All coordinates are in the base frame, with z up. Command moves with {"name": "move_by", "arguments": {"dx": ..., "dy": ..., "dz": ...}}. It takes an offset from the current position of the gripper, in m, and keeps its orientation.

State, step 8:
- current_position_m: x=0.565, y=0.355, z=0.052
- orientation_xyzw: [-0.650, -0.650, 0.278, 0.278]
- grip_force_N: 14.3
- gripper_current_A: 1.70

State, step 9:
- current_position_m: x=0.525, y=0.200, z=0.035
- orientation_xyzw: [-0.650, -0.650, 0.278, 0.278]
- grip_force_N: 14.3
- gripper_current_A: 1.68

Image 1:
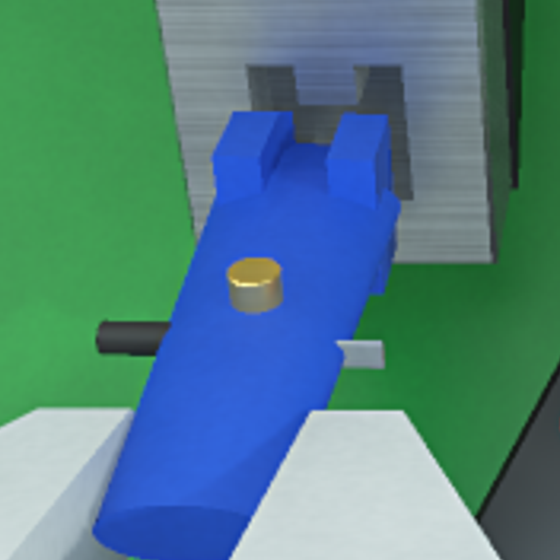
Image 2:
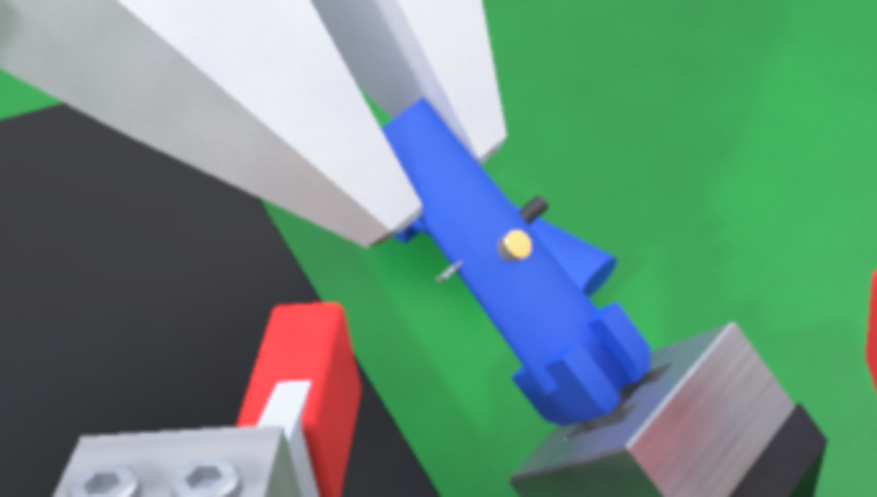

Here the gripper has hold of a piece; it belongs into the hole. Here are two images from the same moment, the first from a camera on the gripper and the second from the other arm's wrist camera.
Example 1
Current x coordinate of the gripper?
0.525

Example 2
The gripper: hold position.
{"name": "move_by", "arguments": {"dx": 0.000, "dy": 0.000, "dz": 0.000}}
